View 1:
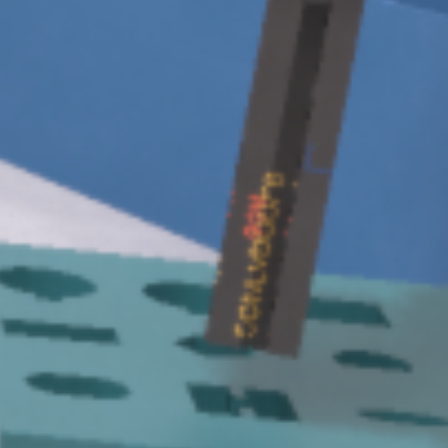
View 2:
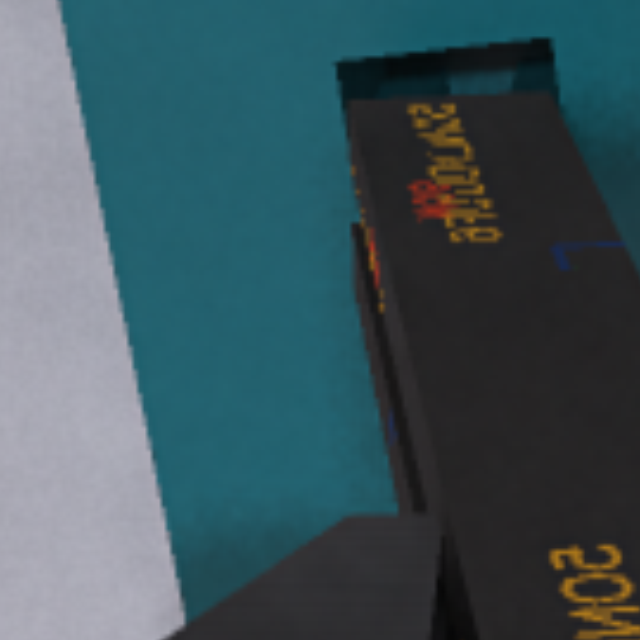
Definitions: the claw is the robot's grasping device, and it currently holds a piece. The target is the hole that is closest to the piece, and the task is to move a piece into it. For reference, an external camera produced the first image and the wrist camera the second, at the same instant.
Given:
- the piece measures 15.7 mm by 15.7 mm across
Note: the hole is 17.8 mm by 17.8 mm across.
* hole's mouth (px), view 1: (242, 402)
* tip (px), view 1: (250, 348)
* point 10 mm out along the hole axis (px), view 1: (250, 346)
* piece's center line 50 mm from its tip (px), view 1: (304, 61)
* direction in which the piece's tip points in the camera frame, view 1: [-0.18, 0.98, 0.02]
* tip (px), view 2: (450, 191)
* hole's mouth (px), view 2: (458, 154)
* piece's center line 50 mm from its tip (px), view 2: (547, 483)
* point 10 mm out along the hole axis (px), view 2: (445, 191)
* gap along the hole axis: 10 mm
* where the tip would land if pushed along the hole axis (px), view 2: (461, 156)
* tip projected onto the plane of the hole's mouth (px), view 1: (242, 401)
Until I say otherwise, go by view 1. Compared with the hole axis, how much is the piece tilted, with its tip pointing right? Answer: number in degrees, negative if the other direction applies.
-3
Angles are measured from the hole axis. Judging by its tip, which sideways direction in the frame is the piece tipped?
Left
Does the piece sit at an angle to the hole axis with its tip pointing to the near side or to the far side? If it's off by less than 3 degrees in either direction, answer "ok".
near side
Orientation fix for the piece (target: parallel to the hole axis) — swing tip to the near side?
no
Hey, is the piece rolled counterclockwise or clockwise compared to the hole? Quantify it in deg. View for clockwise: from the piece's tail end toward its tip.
clockwise, 7 degrees
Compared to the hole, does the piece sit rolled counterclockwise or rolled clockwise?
clockwise
